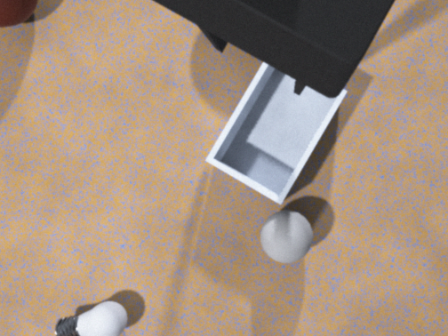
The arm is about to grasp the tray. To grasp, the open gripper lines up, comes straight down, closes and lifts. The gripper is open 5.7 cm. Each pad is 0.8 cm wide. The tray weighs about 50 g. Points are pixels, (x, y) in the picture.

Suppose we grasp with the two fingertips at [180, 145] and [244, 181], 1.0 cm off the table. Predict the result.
A finger hits the tray on the way in.
